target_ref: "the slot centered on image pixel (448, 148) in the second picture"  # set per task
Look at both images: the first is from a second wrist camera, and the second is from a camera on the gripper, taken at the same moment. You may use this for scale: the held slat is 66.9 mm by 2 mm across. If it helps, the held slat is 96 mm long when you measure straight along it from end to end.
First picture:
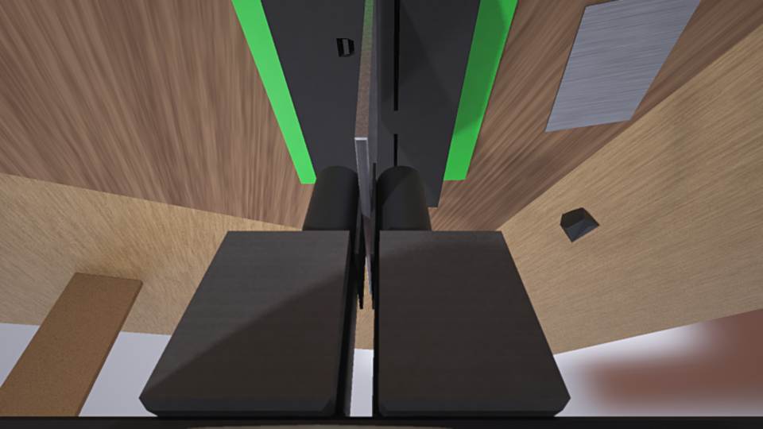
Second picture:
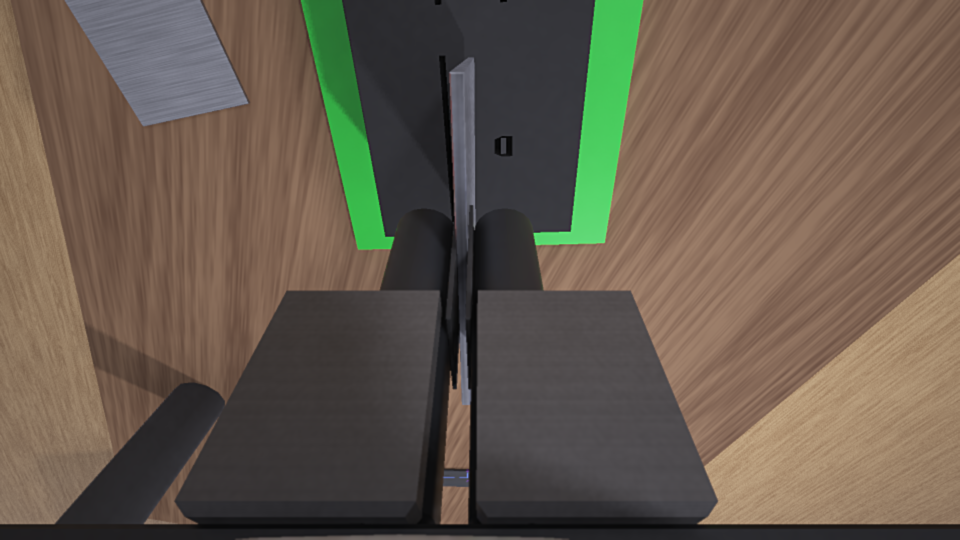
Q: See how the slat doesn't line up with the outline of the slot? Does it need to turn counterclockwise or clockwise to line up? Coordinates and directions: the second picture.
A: counterclockwise

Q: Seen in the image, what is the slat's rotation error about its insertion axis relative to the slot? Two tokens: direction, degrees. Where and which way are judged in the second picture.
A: clockwise 2

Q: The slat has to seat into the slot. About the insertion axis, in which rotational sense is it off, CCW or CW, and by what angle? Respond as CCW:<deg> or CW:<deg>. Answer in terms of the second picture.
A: CW:2

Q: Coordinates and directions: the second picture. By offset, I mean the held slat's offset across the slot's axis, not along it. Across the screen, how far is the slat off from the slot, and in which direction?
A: 10.0 mm to the right

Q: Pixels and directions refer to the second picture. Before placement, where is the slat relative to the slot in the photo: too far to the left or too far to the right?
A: It's too far to the right.
